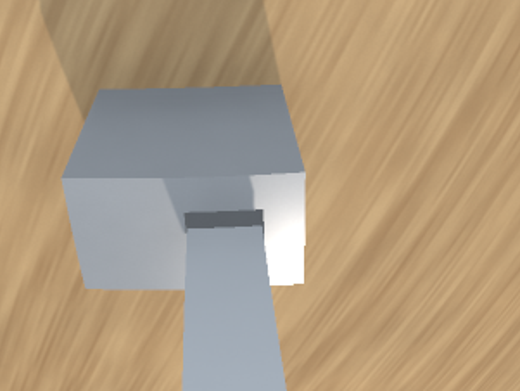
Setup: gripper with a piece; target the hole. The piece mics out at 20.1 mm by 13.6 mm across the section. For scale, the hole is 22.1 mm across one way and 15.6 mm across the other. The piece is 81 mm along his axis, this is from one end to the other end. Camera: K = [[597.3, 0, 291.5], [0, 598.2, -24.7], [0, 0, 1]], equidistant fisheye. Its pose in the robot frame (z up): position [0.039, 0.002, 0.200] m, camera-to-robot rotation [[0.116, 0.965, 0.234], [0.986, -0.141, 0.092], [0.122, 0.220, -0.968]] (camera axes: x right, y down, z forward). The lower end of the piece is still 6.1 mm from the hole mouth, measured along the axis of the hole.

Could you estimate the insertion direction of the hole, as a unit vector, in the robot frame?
[0.00, 0.00, -1.00]
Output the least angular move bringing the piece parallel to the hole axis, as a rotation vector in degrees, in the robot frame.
[0, 0, 0]
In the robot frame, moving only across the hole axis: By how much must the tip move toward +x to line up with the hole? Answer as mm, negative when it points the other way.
0.0
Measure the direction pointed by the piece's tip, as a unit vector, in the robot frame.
[0.00, 0.00, -1.00]
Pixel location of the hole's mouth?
(225, 233)
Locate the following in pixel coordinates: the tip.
(225, 246)
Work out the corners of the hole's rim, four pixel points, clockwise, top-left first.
(183, 212), (263, 209), (264, 251), (188, 255)
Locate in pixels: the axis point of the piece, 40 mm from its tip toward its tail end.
(232, 353)
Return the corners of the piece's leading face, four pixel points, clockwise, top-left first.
(187, 228), (261, 225), (263, 262), (191, 265)
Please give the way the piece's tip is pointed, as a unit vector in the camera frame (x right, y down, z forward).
[-0.12, -0.22, 0.97]
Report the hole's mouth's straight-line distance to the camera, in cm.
17.4 cm
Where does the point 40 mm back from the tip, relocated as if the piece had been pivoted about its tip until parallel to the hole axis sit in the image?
(231, 353)
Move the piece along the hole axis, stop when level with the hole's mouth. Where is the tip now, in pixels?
(225, 233)
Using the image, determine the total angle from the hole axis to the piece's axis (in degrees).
0°
